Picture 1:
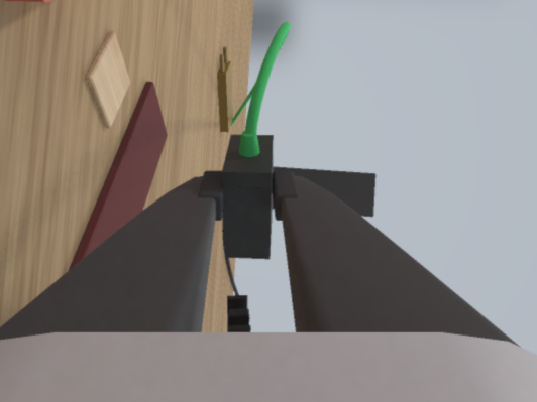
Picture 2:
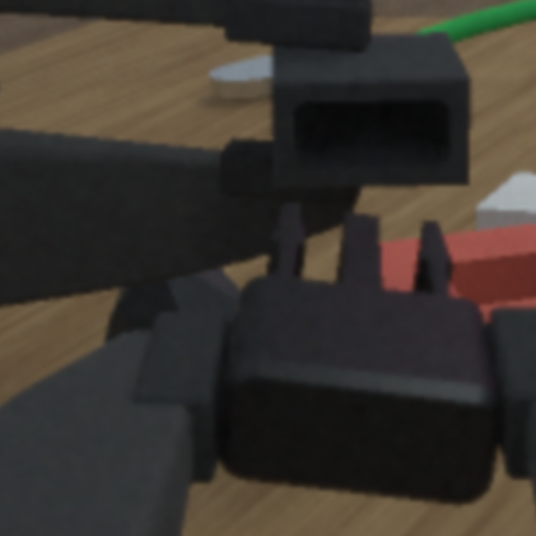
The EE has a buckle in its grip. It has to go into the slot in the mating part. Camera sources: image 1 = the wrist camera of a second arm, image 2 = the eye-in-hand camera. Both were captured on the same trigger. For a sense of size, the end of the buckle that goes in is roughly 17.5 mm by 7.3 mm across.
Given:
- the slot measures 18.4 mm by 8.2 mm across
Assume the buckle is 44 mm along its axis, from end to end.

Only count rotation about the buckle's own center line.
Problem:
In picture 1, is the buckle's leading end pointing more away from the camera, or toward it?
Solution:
toward
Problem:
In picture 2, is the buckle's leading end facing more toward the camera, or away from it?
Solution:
away
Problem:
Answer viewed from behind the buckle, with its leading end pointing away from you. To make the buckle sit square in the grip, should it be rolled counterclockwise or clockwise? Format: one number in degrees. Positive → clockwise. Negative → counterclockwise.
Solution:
-8
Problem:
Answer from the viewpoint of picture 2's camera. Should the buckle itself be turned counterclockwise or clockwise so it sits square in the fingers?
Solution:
counterclockwise
